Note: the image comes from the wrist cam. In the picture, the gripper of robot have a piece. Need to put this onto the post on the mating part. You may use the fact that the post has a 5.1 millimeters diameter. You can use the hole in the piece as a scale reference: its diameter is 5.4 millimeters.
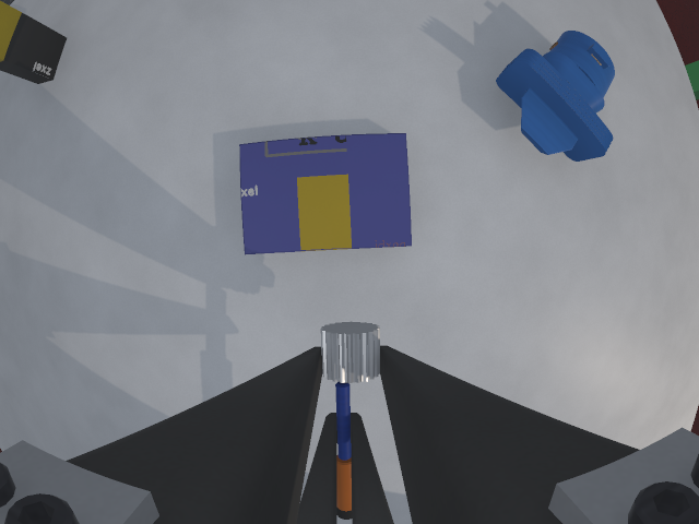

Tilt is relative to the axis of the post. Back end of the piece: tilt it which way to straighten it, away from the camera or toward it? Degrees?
Toward the camera, 2°

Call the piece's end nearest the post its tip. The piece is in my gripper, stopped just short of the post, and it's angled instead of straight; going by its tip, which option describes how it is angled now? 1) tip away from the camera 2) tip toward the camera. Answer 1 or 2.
2

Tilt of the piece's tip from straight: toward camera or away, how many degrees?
Toward, 2°

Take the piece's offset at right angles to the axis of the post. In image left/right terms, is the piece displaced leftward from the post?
No

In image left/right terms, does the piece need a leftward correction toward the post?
Yes

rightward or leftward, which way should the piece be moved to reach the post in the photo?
leftward
